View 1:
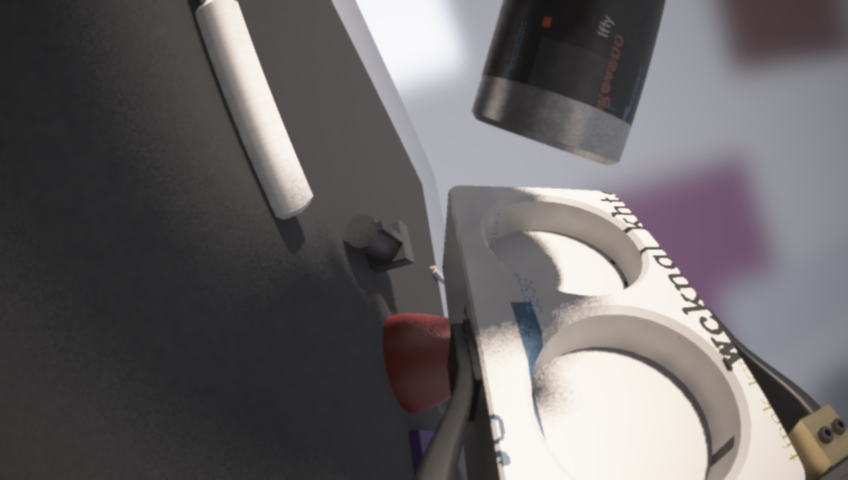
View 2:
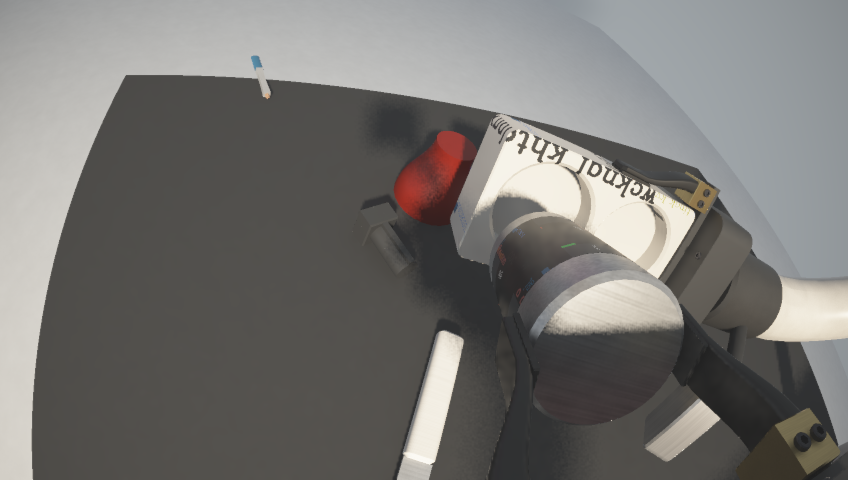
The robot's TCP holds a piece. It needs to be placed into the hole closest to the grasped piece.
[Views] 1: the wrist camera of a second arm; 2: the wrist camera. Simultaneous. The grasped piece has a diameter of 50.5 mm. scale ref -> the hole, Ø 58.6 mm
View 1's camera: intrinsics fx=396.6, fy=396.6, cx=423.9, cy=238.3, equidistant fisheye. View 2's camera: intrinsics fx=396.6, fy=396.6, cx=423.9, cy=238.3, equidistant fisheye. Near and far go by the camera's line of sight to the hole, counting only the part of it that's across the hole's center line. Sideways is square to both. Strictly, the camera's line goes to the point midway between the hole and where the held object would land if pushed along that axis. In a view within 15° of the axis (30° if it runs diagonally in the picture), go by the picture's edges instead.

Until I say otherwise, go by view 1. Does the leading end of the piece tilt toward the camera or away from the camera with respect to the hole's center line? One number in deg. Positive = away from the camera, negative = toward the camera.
-16
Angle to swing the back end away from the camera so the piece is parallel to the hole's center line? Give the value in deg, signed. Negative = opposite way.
-16
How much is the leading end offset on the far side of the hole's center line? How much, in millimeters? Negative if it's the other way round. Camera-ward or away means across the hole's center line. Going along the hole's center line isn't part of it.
1.7
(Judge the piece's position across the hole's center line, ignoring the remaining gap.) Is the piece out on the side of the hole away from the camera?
Yes
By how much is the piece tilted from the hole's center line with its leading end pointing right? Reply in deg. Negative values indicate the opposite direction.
-7
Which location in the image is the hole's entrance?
[567, 236]
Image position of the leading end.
[544, 140]
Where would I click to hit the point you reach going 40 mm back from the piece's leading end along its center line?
[578, 25]
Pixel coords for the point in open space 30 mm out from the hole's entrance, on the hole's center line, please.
[587, 157]
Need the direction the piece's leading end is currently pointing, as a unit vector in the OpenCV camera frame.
[-0.25, 0.90, 0.36]
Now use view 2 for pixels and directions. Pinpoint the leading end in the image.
[539, 262]
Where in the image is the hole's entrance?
[544, 215]
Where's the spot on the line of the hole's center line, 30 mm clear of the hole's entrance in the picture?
[563, 243]
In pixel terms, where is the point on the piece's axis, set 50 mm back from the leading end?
[569, 301]
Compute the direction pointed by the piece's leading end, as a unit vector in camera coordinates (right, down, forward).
[0.06, -0.23, 0.97]
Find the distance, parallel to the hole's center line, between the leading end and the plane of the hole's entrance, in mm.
31.9 mm
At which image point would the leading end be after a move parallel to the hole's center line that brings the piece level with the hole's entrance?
[522, 231]
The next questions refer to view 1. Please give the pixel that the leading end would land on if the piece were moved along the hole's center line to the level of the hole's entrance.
[528, 224]
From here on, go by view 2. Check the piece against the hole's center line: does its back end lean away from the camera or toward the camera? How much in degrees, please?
Toward, 17 degrees
